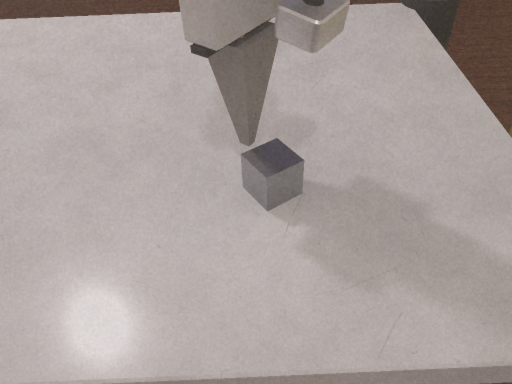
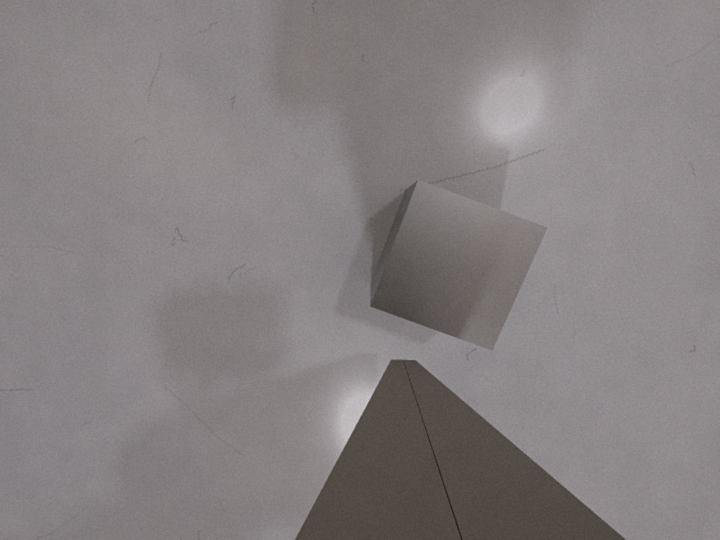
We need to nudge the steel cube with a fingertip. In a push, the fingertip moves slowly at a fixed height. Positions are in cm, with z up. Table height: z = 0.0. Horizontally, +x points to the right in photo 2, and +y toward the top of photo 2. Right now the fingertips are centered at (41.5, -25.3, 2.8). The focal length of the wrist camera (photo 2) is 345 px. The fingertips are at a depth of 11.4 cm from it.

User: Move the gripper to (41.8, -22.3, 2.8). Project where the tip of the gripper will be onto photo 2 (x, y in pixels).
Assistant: (414, 284)

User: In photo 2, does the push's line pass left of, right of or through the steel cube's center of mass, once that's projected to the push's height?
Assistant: Left of it

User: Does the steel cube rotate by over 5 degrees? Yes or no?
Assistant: Yes
